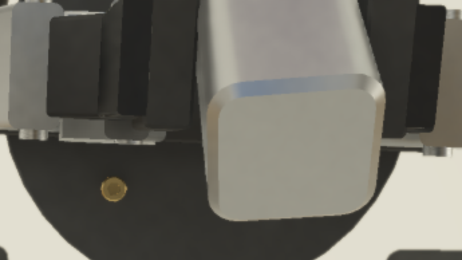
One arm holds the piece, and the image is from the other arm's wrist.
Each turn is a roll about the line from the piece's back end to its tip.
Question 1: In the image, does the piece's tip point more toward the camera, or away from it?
Toward

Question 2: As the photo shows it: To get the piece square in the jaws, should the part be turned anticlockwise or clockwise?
Clockwise

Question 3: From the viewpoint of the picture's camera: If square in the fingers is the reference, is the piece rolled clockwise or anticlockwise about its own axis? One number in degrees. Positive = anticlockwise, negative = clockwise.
8
